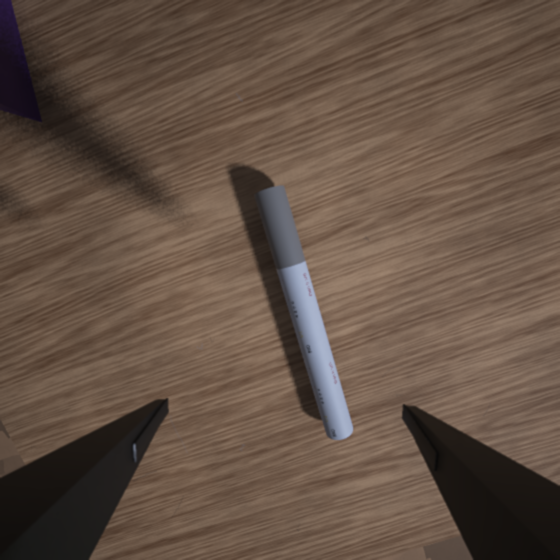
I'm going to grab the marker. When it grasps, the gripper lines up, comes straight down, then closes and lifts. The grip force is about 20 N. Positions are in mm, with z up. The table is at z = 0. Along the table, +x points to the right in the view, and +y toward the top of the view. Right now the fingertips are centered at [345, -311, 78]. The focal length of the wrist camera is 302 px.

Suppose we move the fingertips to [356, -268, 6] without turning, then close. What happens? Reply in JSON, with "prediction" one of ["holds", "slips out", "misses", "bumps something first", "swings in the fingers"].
{"prediction": "holds"}
